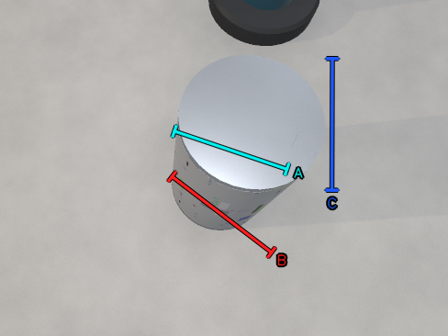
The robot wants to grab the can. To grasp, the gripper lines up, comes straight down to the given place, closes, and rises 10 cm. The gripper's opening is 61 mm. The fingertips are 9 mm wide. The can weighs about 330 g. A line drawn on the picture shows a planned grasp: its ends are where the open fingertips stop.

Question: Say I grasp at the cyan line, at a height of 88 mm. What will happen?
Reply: A finger hits the can on the way in.
